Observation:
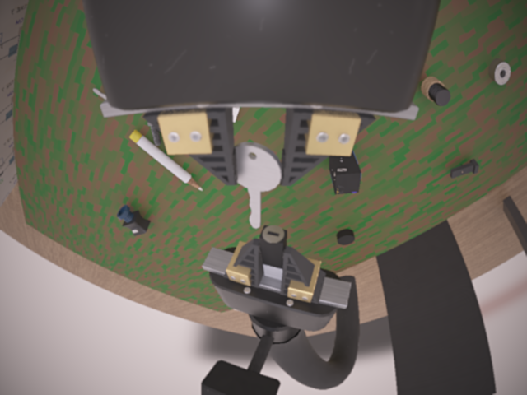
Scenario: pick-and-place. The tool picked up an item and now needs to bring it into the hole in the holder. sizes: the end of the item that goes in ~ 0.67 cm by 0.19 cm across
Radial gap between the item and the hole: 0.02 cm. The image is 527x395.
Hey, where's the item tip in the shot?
[255, 226]
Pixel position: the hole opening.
[273, 233]
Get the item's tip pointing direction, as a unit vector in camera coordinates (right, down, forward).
[-0.01, 0.67, 0.74]
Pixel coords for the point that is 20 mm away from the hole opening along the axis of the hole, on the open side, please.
[272, 212]
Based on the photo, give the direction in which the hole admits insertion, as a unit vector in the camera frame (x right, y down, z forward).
[0.07, 0.69, 0.72]
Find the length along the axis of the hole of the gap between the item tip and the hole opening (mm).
2.6
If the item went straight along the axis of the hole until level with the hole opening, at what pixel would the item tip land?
[255, 229]
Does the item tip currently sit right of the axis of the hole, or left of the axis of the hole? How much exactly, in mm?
10.3 mm left
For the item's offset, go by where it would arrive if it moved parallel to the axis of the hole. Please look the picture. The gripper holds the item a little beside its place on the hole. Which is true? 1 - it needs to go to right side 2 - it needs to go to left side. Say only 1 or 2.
1
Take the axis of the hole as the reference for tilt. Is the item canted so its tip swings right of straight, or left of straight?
Left
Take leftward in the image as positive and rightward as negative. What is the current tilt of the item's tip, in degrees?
4°
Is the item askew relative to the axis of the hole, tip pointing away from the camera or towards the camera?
Away
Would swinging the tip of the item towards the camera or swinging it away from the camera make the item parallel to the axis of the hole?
Towards
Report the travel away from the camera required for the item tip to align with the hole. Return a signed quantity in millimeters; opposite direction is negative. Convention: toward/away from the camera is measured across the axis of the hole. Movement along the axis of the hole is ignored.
-4.8
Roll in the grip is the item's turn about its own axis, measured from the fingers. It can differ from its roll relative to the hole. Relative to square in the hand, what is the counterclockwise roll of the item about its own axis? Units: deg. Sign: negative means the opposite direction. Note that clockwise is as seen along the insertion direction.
-20
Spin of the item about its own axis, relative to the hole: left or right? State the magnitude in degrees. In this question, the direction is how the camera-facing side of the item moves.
0°
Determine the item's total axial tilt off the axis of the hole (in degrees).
5
